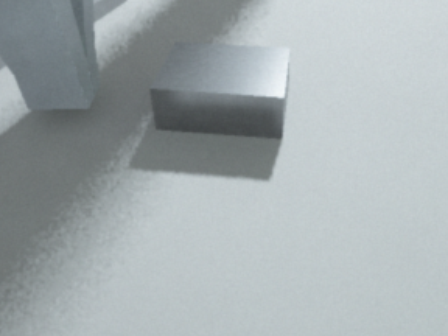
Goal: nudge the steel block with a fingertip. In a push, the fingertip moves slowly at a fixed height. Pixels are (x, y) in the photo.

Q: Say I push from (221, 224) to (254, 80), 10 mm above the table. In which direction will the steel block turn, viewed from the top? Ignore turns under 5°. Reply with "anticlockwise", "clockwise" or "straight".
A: anticlockwise
